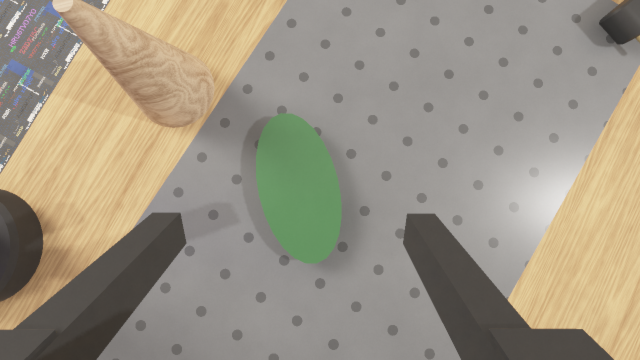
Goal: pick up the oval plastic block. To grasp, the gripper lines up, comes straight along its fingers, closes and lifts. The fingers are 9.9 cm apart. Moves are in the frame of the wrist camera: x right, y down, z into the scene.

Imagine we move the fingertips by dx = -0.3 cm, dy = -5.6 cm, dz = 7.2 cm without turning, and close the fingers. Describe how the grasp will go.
The fingers miss it, and close on air.

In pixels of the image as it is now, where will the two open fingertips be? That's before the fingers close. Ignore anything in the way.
[229, 130] and [368, 131]

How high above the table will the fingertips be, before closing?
2.4 cm
